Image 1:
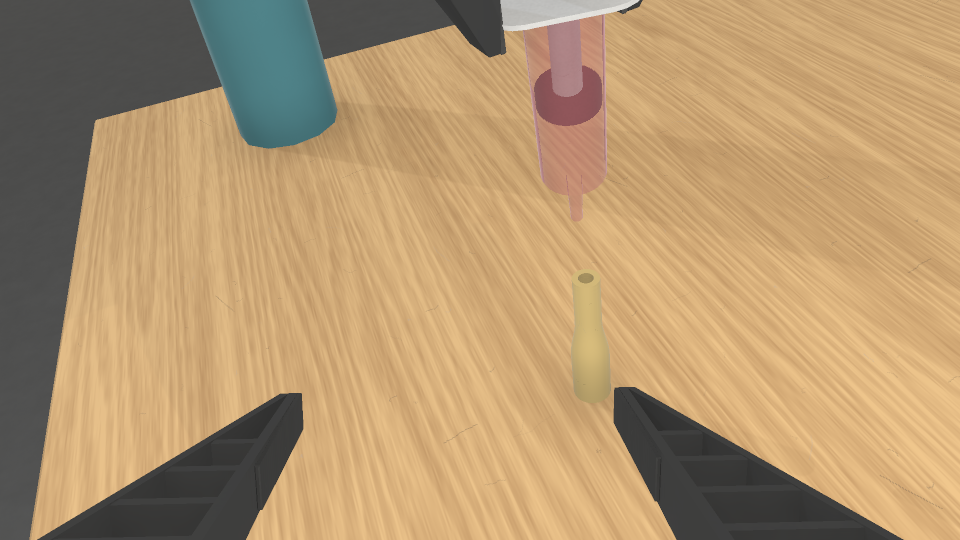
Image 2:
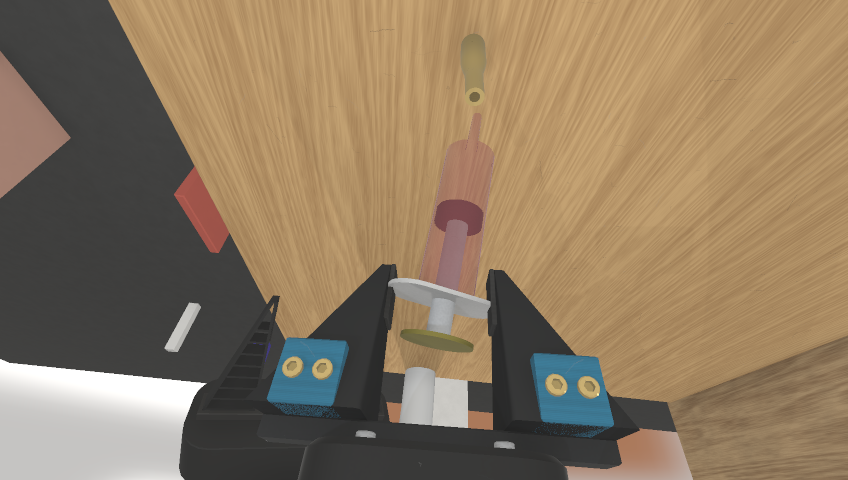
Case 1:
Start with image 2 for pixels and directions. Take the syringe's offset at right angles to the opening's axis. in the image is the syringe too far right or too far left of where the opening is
too far right
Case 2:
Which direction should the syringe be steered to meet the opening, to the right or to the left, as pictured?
It should be steered to the left.
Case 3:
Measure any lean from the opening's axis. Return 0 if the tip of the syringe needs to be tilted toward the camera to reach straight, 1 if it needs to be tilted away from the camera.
1
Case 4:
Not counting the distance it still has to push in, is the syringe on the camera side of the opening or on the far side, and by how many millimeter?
On the camera side, 4.3 mm.
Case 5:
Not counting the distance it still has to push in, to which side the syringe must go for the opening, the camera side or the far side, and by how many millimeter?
To the far side, 4.3 mm.
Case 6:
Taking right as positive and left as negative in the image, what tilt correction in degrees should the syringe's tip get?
-9°
